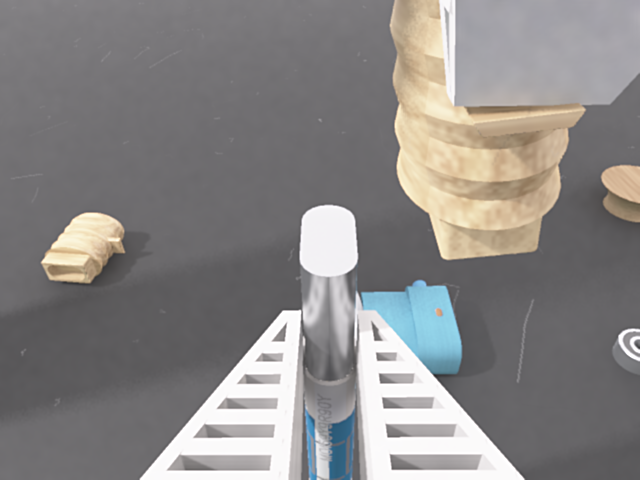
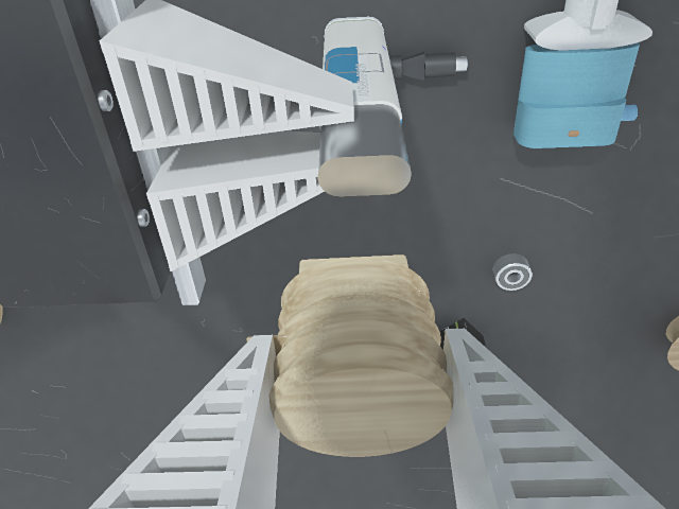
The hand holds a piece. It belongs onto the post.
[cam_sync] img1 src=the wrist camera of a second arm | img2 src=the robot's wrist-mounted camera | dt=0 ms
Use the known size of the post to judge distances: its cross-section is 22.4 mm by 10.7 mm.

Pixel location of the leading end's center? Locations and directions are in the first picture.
(471, 210)
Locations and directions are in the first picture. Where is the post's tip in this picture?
(328, 237)
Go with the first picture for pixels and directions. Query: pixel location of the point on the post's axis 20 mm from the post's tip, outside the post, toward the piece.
(327, 145)
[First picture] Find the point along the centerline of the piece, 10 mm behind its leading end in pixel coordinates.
(473, 160)
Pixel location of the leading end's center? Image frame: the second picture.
(353, 281)
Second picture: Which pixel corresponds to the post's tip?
(364, 176)
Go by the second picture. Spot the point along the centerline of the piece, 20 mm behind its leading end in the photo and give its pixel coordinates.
(357, 331)
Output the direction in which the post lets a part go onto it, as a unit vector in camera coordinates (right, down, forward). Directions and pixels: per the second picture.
[0.00, -0.61, 0.79]
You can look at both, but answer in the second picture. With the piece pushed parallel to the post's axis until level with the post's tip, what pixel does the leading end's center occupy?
(353, 260)
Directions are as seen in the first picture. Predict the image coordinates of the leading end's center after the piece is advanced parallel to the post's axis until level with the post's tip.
(463, 248)
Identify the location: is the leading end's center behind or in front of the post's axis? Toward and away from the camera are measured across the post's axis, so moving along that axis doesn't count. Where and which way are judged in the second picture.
Behind
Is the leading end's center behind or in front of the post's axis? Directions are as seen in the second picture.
Behind
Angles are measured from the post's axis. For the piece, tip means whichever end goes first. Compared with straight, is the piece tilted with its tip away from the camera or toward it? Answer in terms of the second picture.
It's tilted with its tip away from the camera.
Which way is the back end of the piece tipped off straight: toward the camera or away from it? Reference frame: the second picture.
The back end is tipped toward the camera.
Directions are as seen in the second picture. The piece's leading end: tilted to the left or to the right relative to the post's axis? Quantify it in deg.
1° left
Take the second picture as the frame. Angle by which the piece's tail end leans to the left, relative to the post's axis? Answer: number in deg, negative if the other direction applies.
-1
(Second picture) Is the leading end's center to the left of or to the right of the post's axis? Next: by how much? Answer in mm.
3.9 mm left
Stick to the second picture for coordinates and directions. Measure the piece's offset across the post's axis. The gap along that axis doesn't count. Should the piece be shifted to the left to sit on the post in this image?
No
